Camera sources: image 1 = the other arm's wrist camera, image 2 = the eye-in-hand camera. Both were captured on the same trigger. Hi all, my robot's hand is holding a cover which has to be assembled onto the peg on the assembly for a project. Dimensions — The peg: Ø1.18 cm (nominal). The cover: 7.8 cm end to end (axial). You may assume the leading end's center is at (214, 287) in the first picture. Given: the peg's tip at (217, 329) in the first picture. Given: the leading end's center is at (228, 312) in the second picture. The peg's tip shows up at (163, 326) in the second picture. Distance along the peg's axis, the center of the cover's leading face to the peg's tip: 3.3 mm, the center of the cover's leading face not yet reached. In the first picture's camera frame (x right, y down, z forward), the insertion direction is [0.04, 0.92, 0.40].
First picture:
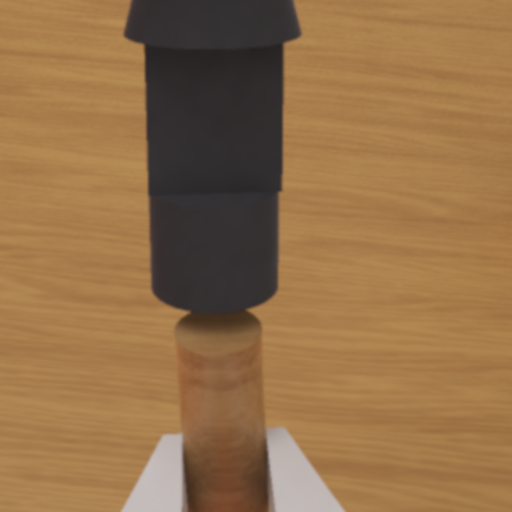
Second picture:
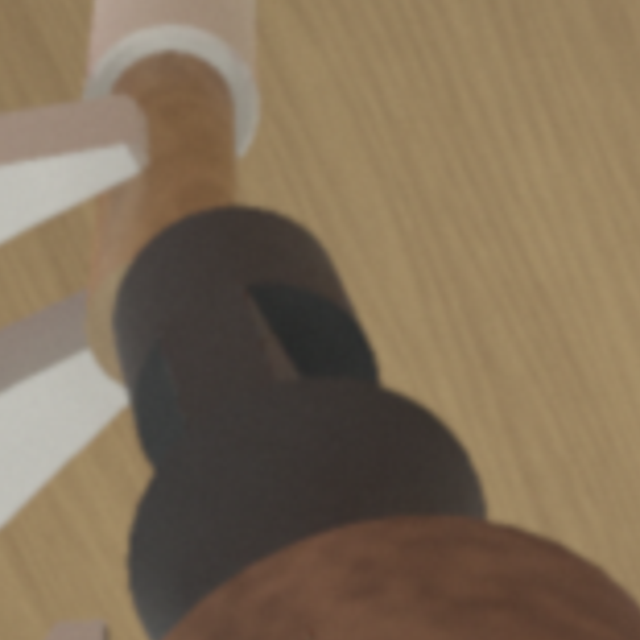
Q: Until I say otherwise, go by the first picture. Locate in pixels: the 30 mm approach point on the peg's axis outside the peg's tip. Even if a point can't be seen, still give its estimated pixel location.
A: (205, 122)
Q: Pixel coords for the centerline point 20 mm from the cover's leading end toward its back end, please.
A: (213, 147)
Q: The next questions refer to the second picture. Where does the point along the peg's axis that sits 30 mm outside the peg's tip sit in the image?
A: (156, 526)
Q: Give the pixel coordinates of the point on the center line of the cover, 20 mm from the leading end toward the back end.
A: (270, 434)
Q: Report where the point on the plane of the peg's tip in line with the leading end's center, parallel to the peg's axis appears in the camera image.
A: (227, 294)
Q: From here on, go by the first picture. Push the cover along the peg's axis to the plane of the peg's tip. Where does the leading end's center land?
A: (216, 307)
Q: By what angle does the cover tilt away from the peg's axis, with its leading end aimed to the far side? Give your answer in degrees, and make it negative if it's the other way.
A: -7
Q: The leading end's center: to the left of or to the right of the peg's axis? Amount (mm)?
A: left, 0.1 mm
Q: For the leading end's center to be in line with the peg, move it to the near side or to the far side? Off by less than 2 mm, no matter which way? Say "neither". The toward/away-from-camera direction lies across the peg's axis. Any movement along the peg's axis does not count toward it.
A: near side
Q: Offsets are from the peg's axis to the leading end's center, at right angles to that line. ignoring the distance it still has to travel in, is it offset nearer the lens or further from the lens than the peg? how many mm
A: further from the lens, 5.5 mm
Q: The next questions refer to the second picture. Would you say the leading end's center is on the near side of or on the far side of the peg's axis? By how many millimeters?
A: near side, 2.6 mm
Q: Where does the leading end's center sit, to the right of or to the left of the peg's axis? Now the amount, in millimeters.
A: right, 4.8 mm
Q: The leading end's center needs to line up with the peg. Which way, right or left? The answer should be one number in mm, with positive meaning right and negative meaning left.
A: -4.8
